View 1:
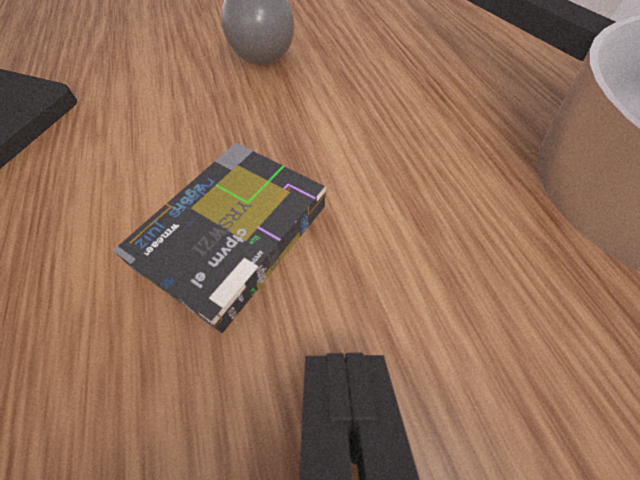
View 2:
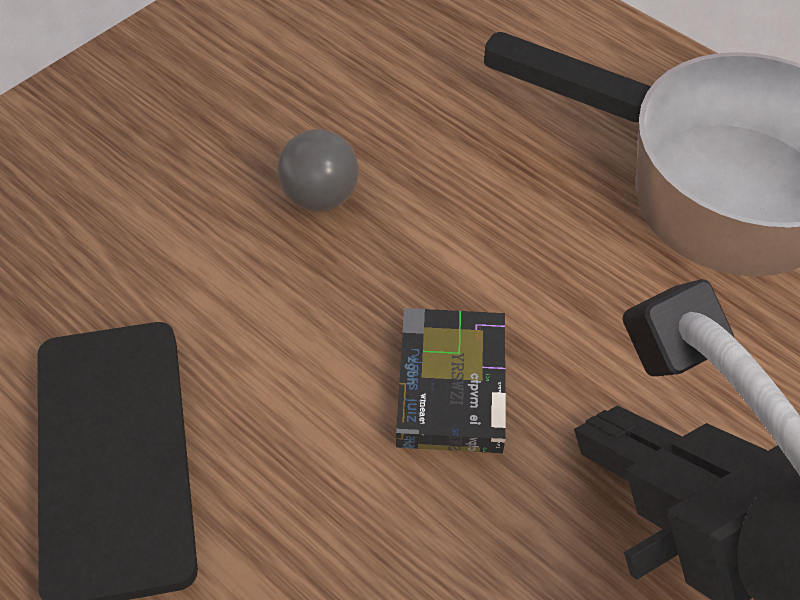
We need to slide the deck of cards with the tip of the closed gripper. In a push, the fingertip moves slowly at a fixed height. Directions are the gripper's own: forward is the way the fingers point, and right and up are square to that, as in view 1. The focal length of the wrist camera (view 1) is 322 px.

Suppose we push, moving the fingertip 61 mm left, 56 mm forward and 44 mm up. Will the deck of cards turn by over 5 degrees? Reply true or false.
true
